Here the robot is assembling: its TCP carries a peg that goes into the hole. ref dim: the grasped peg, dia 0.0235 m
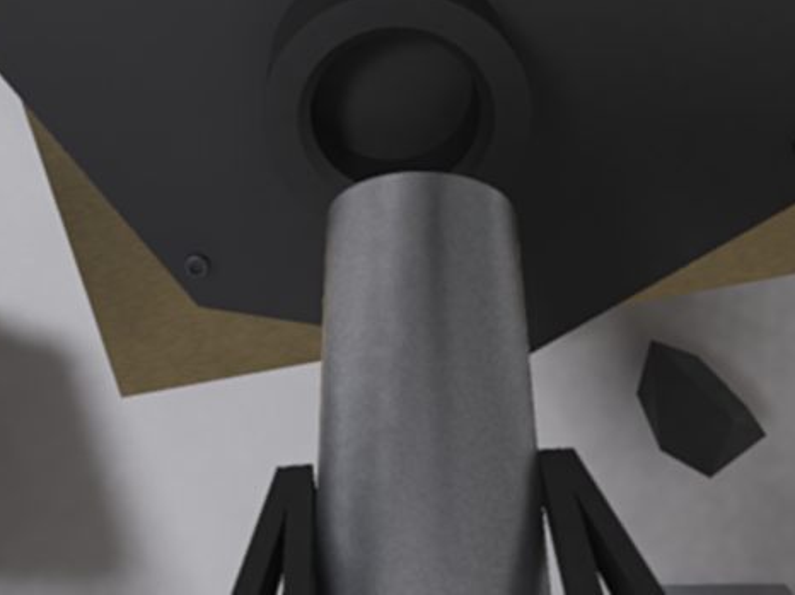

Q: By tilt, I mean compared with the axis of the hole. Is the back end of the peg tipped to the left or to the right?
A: left

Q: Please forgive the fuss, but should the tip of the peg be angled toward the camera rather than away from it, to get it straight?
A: No

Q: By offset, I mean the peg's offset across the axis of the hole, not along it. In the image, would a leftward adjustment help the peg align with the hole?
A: Yes
